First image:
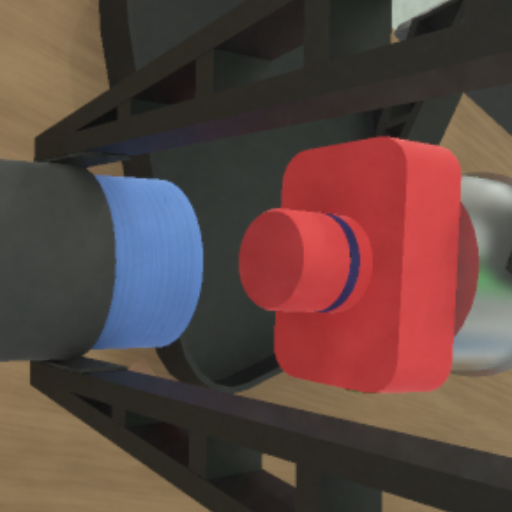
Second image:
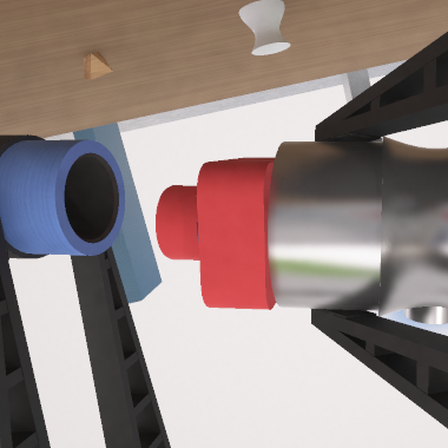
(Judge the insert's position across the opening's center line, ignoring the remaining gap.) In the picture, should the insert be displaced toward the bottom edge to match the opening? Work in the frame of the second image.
No
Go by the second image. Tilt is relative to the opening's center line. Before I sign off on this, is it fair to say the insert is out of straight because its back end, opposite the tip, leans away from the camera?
Yes
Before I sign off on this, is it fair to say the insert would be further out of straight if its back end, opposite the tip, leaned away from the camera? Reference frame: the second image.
Yes
